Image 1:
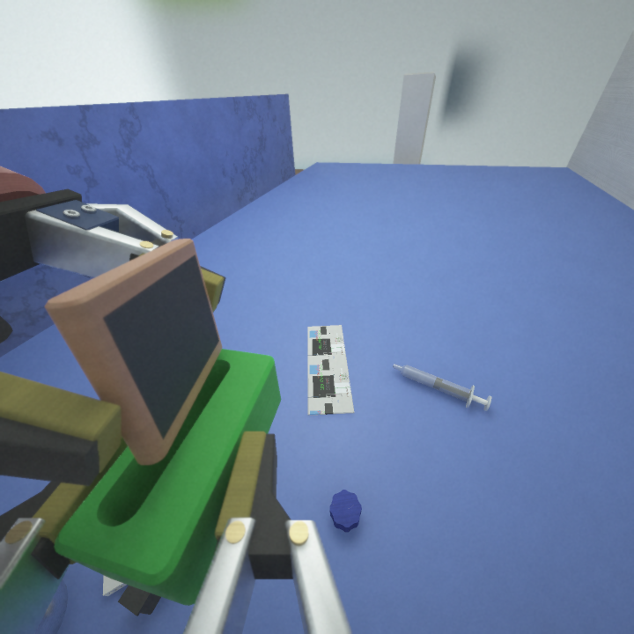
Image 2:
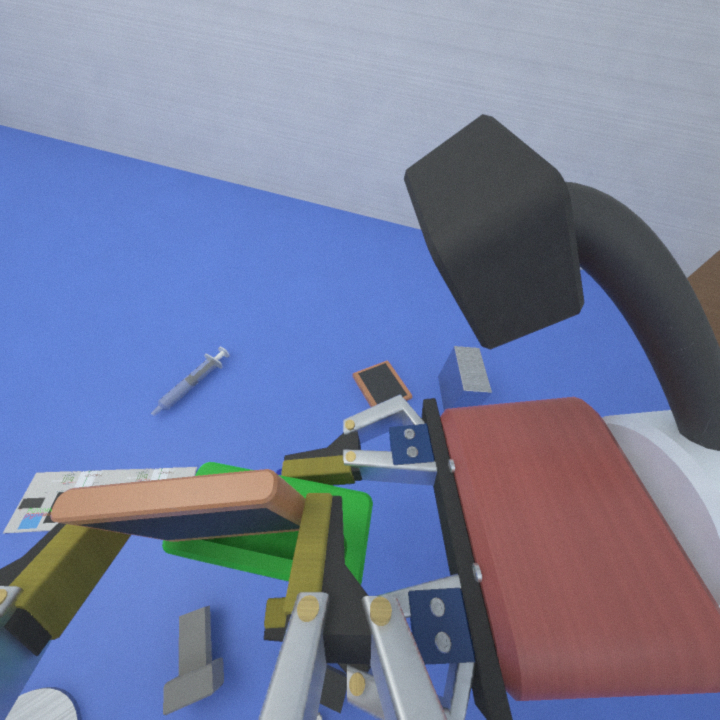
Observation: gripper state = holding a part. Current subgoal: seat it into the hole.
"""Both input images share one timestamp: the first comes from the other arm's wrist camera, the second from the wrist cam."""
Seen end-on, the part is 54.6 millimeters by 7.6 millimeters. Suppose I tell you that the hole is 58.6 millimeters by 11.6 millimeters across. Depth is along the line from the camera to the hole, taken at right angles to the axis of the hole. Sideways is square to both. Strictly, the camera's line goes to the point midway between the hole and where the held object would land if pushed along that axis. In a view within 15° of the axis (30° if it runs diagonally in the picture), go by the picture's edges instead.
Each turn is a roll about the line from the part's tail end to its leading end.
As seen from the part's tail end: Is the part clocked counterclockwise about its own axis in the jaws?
yes
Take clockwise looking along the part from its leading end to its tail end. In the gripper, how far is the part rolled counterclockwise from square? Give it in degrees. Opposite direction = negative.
-5
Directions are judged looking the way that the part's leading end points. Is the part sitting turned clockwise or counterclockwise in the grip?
counterclockwise
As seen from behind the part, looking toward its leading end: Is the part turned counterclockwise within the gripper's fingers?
yes
